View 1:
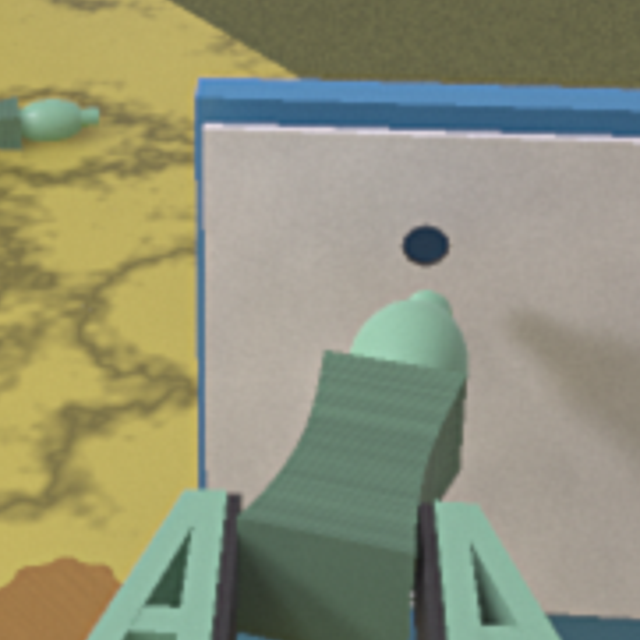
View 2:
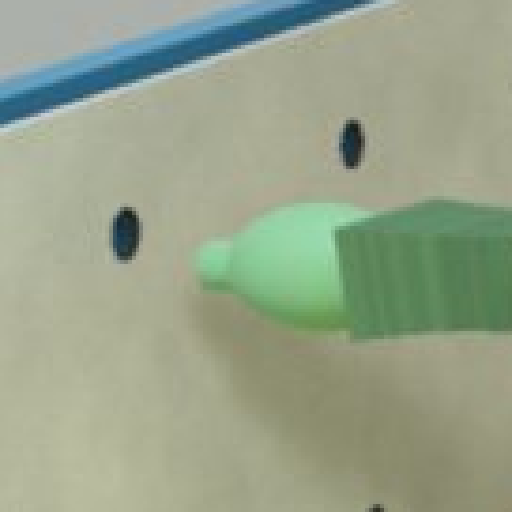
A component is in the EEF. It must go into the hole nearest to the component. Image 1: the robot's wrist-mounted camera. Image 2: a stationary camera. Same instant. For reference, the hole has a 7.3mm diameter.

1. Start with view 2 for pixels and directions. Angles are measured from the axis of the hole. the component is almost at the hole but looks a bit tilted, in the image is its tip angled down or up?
its tip is angled down.

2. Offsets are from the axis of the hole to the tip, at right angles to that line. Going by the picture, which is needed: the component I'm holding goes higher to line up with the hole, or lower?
higher

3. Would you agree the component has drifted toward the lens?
No

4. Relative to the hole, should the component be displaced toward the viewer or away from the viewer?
Toward the viewer

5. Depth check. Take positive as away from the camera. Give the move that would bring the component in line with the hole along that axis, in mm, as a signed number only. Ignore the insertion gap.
-1

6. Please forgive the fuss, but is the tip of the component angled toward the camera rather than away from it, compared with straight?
No

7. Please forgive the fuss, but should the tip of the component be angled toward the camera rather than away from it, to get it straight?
Yes

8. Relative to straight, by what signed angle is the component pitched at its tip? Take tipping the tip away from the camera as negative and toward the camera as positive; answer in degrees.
-14.5°
